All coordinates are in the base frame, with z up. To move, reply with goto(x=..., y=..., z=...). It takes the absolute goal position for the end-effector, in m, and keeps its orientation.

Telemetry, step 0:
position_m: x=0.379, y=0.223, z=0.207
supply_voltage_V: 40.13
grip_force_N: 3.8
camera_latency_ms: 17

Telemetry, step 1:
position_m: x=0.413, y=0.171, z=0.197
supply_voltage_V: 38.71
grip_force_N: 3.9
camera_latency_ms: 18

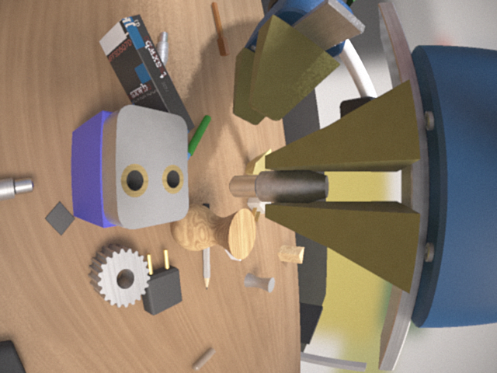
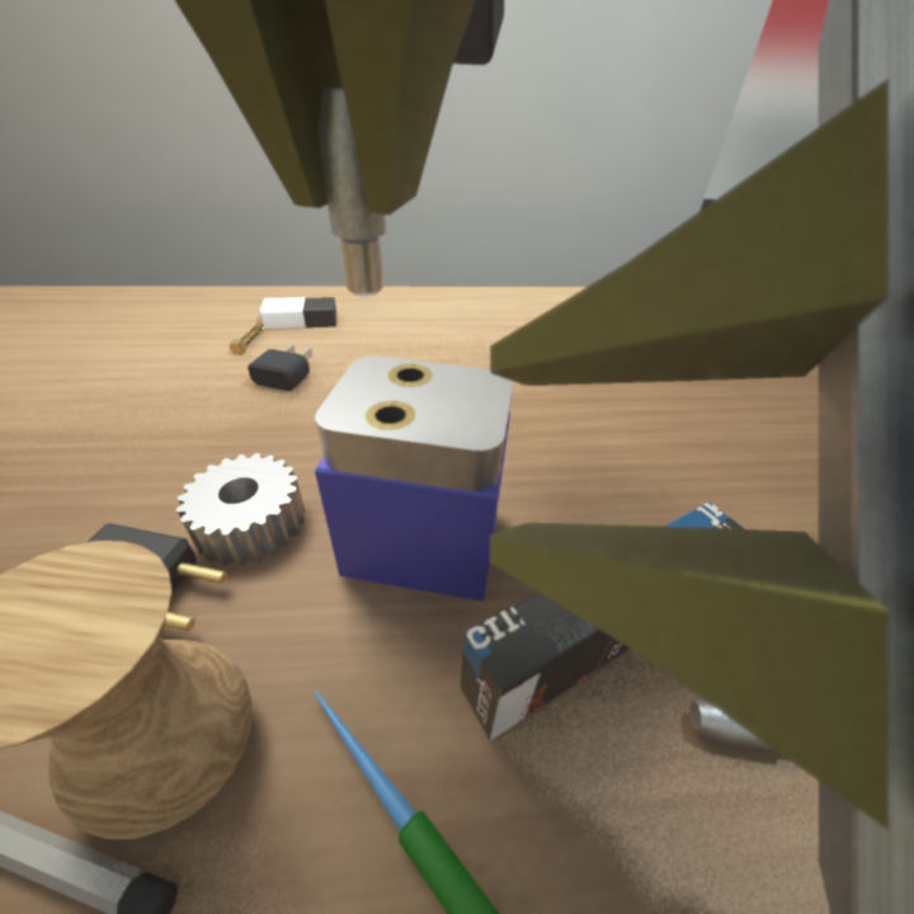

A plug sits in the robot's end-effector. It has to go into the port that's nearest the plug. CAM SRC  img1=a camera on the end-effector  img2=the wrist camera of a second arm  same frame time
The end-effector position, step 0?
x=0.379, y=0.223, z=0.207

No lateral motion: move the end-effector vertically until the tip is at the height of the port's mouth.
goto(x=0.413, y=0.171, z=0.160)

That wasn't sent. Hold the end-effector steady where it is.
goto(x=0.413, y=0.171, z=0.197)
